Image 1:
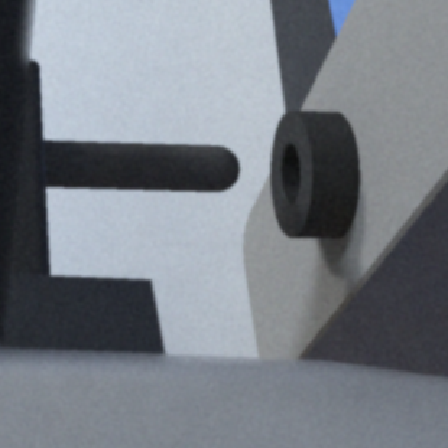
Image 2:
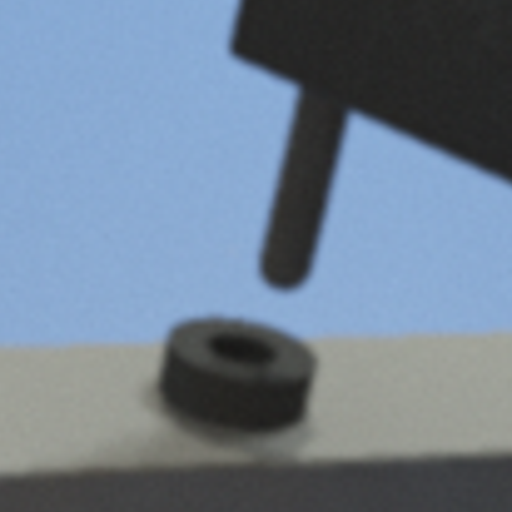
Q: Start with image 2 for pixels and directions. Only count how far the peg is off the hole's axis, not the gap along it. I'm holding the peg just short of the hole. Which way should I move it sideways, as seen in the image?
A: Left.
